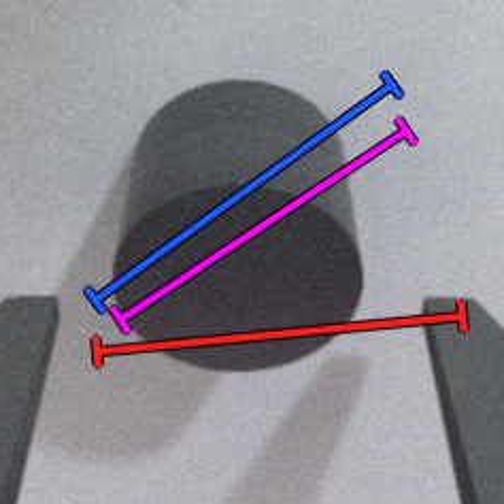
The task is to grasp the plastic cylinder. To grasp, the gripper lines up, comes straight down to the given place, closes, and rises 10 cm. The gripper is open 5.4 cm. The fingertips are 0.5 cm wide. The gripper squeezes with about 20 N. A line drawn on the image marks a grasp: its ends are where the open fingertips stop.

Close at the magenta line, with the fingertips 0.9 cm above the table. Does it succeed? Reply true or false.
true
